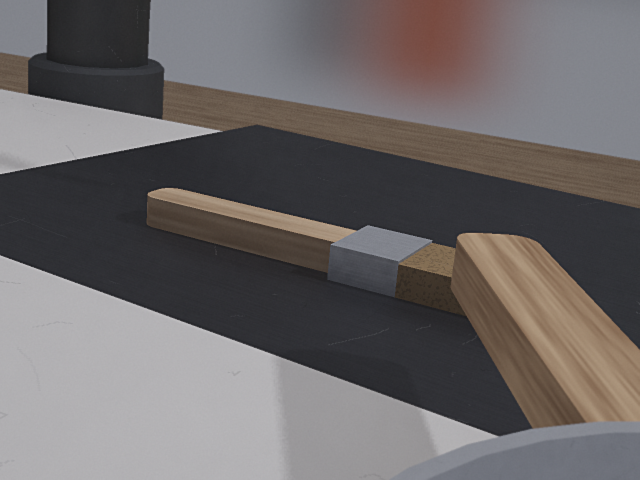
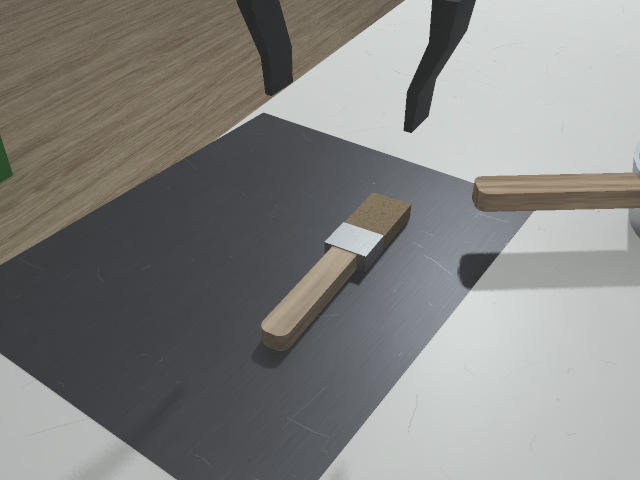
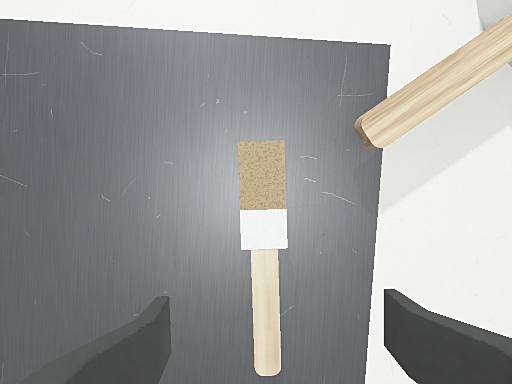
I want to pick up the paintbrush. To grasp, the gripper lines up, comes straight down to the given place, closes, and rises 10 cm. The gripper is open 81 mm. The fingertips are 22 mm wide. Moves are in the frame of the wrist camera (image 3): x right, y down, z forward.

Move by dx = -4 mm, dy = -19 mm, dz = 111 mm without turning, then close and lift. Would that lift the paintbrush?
Yes

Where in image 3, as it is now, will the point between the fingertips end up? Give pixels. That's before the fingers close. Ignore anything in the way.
(261, 236)
